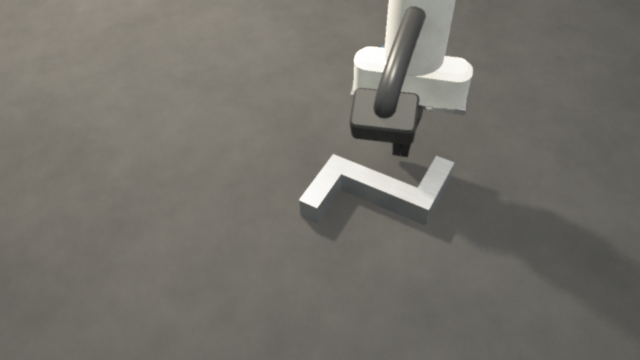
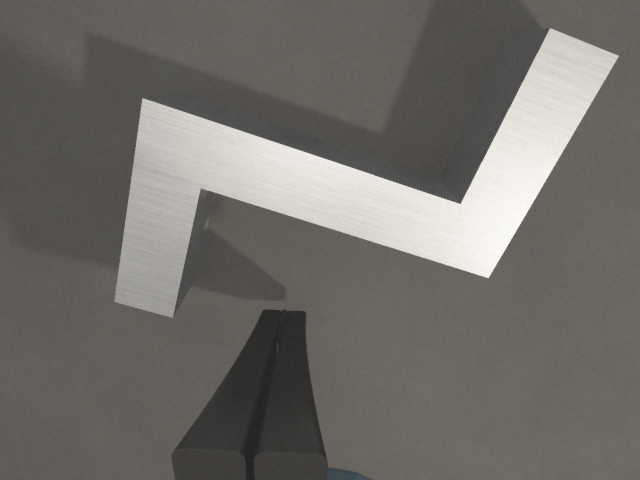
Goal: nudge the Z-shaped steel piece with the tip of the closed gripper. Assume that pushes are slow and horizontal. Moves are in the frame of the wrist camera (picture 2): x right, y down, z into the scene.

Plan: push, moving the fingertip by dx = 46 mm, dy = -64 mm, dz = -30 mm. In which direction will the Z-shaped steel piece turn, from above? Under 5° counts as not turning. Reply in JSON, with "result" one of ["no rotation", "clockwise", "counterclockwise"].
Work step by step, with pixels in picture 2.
The push goes from (284, 316) to (458, 81).
In picture 2, it goes mostly up.
The center of mass is at (330, 183).
The push's line passes right of the center of mass.
Pushing up, right of the center of mass, turns it counterclockwise.
Answer: {"result": "counterclockwise"}

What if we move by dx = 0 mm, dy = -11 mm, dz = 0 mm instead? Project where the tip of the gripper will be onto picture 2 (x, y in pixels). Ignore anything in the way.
(284, 280)

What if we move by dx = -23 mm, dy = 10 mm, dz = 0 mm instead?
(212, 345)
